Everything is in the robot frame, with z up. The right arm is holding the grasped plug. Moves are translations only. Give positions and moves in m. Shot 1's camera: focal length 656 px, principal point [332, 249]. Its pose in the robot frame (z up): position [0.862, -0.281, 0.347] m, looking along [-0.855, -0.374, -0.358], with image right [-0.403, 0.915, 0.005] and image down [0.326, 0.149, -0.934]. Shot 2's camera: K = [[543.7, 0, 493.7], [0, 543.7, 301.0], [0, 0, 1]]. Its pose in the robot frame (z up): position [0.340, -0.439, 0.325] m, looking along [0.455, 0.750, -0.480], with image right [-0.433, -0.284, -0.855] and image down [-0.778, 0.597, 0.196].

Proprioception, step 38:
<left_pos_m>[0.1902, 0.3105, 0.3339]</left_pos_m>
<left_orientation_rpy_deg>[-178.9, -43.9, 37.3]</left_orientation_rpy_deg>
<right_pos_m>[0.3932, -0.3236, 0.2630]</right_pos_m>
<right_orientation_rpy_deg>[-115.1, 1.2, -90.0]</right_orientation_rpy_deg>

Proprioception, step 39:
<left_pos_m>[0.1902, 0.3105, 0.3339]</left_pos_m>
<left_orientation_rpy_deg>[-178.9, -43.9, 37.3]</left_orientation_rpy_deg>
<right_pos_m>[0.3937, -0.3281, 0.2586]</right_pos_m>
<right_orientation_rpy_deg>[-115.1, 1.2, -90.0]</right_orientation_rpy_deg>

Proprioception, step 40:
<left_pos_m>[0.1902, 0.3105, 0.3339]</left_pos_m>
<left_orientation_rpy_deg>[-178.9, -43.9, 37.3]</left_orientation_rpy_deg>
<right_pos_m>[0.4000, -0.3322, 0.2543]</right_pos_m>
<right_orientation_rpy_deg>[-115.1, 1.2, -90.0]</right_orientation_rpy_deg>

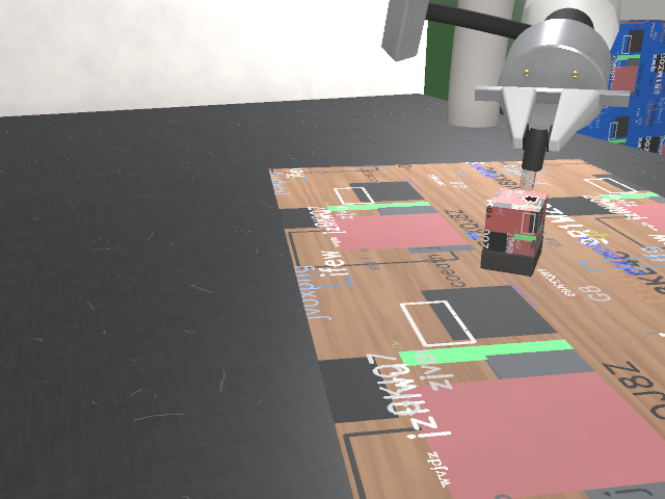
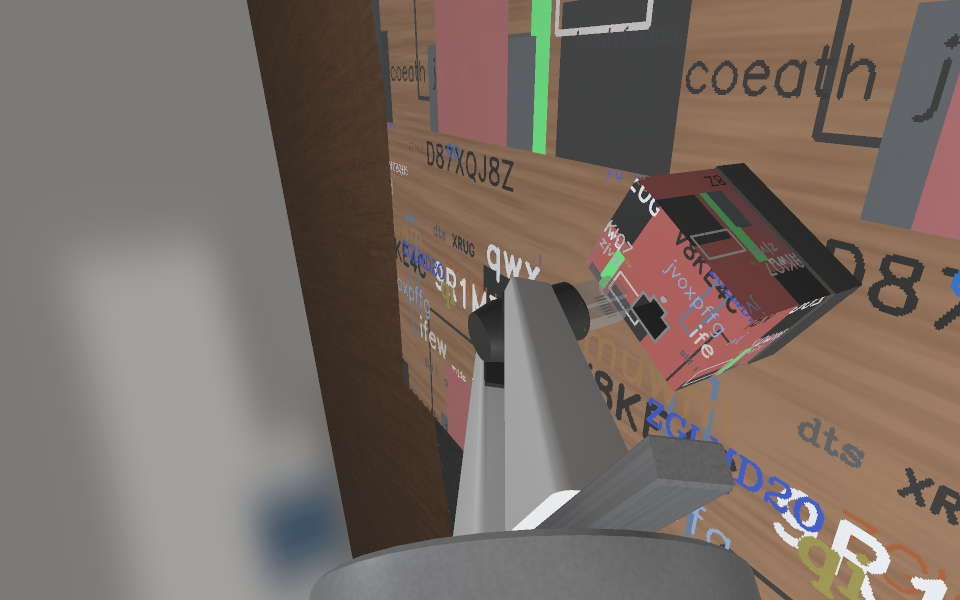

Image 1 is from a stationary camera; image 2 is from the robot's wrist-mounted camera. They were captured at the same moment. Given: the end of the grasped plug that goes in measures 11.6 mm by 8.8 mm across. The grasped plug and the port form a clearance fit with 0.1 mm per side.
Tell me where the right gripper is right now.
[0.4000, -0.3322, 0.2543]
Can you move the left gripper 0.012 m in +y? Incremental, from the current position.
[0.0000, 0.0120, 0.0000]
